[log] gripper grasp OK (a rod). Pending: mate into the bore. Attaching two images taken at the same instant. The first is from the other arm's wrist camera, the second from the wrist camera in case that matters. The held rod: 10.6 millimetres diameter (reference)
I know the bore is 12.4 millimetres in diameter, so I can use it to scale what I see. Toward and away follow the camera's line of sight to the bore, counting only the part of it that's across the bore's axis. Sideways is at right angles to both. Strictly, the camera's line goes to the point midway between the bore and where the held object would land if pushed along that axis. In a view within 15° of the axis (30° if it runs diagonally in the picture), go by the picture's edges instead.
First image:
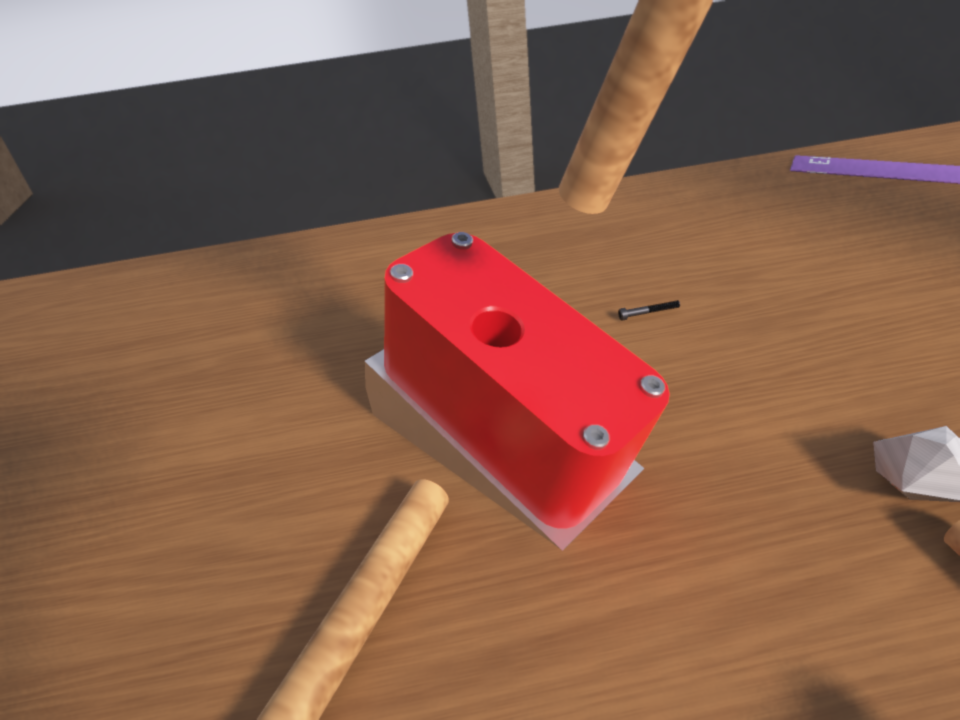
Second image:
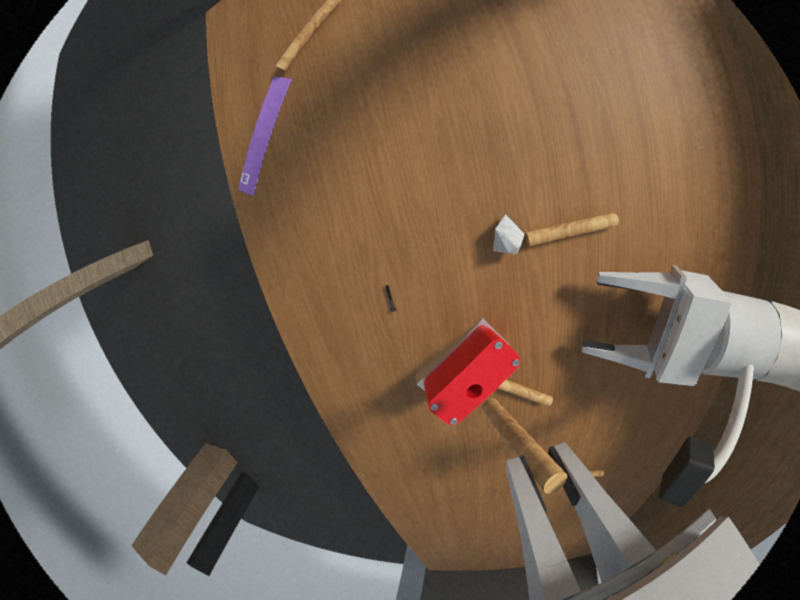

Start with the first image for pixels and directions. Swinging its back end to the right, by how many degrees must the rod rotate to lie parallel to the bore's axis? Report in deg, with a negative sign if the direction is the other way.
-8
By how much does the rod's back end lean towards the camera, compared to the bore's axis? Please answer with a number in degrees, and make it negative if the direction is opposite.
0
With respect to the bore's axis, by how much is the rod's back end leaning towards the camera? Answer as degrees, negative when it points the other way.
0
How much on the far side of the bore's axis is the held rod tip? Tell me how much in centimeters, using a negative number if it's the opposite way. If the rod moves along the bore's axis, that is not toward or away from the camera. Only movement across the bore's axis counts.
+0.45
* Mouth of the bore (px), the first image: [497, 326]
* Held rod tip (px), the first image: [583, 196]
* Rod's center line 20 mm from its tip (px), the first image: [624, 108]
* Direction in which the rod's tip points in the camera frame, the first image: [-0.25, 0.59, 0.77]
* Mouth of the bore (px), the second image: [474, 391]
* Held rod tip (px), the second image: [489, 405]
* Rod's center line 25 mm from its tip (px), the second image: [505, 424]
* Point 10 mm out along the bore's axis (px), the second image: [478, 398]
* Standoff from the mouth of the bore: 3.88 cm
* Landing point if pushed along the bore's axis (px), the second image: [473, 377]
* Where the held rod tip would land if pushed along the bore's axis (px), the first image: [545, 325]
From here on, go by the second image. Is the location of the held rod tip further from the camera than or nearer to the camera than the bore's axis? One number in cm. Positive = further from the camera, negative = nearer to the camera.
-1.16
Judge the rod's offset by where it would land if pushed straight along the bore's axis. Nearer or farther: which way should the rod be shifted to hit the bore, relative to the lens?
Farther
